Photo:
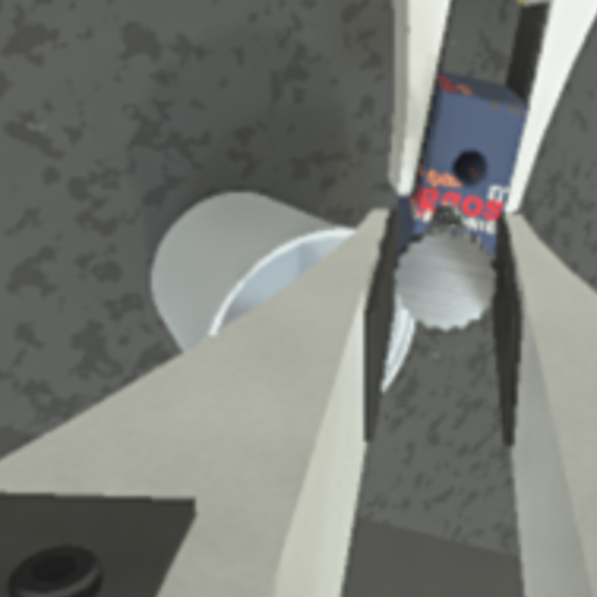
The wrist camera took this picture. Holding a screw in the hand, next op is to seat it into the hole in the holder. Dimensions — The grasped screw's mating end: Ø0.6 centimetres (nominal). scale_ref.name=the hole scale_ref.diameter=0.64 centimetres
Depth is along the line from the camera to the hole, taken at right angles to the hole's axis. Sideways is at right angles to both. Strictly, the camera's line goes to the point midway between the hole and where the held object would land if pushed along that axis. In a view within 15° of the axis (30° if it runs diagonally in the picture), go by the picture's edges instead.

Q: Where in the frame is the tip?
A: (447, 219)

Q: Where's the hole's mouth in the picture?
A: (470, 168)

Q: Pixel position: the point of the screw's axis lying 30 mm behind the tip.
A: (445, 280)

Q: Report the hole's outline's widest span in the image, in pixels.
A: 36 px

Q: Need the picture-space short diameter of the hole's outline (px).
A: 34 px

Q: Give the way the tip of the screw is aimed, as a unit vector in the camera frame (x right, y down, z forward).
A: [-0.01, -0.37, 0.93]

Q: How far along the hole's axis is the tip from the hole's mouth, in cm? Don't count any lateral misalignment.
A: 0.89 cm

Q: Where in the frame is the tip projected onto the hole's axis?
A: (479, 182)

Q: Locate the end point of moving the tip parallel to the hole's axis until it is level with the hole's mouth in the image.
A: (439, 203)

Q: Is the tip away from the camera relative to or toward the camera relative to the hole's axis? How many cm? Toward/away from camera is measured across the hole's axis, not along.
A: Away, 0.28 cm

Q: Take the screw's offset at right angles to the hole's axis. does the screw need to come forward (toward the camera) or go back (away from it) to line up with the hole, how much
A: forward, 2.8 mm

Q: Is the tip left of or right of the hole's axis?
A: Left

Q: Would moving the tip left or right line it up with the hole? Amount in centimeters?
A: Right, 0.79 cm

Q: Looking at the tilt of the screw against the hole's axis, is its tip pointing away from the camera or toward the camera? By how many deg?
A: Away, 7°
